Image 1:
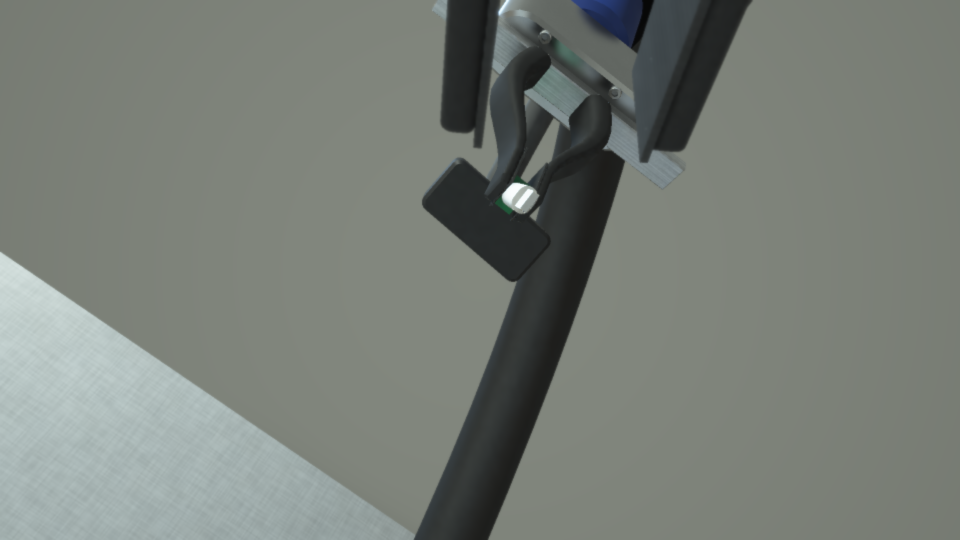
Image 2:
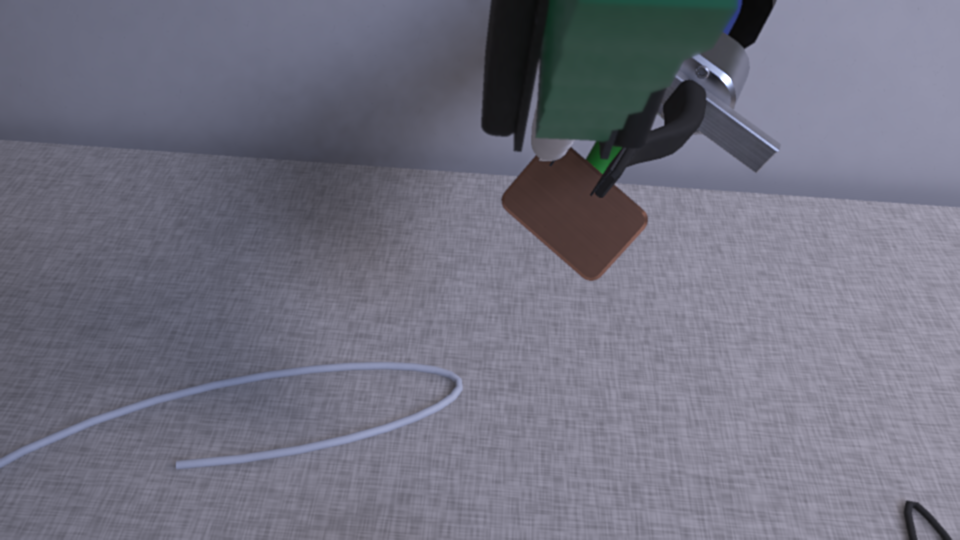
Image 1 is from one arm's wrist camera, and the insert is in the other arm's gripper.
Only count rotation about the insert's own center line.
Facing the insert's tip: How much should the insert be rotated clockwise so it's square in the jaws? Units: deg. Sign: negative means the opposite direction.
-2

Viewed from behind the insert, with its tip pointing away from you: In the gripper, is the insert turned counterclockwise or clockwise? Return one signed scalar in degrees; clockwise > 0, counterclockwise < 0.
-2
